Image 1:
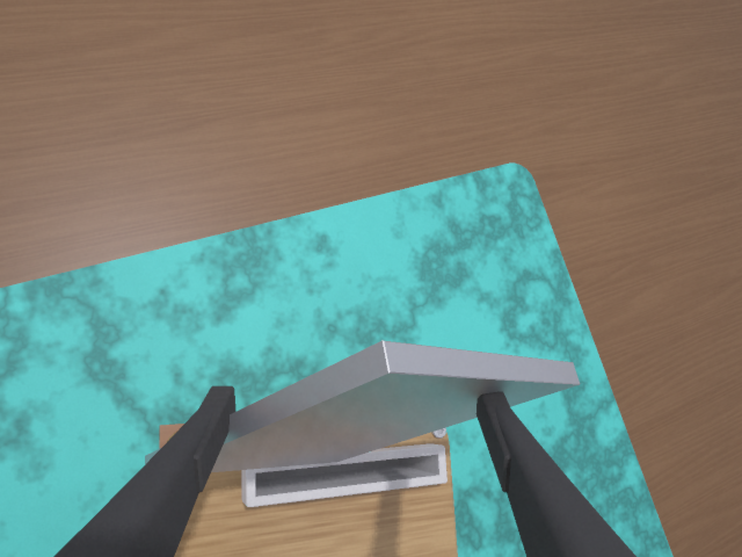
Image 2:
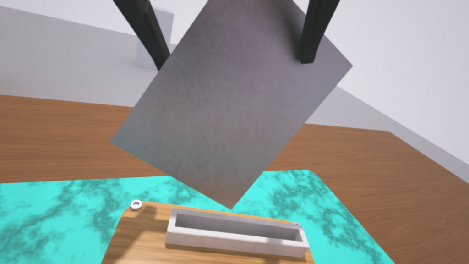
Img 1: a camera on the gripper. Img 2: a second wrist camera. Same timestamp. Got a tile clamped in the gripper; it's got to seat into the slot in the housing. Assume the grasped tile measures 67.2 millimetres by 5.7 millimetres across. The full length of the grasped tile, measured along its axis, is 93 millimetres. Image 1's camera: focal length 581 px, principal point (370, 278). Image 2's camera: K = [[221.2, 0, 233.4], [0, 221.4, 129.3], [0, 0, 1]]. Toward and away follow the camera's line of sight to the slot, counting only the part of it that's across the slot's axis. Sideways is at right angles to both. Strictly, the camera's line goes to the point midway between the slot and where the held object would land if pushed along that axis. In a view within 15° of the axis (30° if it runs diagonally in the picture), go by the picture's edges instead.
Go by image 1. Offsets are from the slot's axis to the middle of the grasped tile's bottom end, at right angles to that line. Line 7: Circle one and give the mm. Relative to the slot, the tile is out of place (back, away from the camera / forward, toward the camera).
Forward, toward the camera, 39.1 mm
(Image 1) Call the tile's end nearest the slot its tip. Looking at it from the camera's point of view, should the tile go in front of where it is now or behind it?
behind
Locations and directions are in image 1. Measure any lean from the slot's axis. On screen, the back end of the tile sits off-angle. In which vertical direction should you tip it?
Down
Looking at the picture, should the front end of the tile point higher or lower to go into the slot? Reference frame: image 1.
higher
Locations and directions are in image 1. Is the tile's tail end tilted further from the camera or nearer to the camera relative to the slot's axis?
further
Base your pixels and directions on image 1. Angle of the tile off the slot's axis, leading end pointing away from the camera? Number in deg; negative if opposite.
-16
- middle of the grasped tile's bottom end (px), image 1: (252, 459)
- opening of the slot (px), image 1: (353, 474)
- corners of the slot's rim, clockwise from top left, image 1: (255, 473), (438, 454), (439, 475), (256, 496)
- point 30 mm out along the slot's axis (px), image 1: (385, 485)
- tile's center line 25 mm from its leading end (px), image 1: (301, 441)
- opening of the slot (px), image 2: (242, 227)
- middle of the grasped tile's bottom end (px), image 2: (176, 176)
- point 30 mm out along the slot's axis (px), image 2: (262, 187)
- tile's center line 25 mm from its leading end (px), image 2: (207, 137)
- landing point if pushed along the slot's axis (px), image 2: (171, 201)
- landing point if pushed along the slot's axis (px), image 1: (243, 454)
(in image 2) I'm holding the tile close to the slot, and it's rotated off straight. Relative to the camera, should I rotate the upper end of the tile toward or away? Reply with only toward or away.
toward
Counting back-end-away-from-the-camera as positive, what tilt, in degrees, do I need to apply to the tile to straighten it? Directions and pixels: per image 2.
-20 degrees
